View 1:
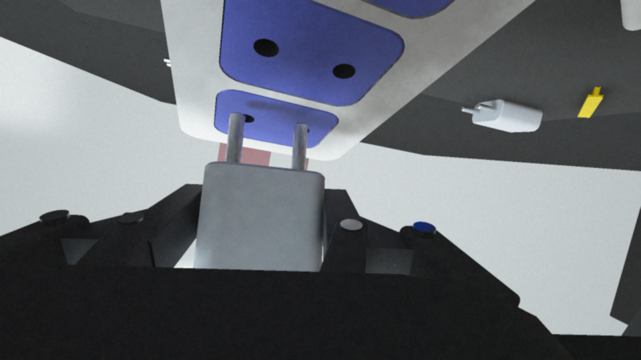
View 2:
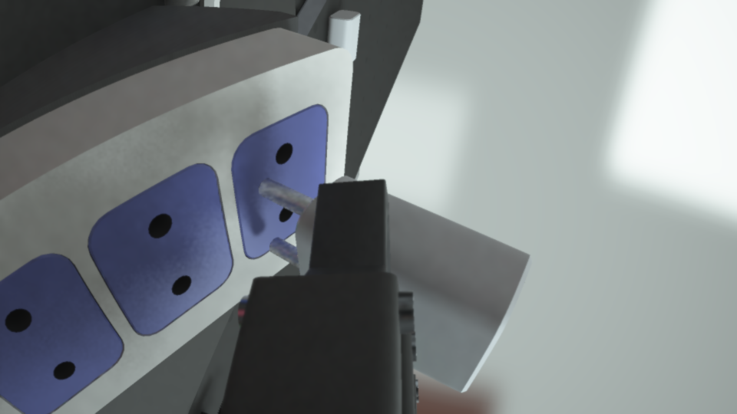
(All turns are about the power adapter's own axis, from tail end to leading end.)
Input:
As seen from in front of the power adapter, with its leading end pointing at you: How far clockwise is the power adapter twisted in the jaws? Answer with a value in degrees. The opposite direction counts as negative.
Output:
-17
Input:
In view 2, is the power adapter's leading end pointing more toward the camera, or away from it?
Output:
Away
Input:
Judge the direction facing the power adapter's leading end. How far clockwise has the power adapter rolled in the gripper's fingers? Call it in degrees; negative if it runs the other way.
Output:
-17
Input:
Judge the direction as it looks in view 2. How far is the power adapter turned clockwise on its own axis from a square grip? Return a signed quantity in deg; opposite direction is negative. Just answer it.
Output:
17
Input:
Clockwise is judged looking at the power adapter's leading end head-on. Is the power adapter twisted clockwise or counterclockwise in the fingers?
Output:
Counterclockwise
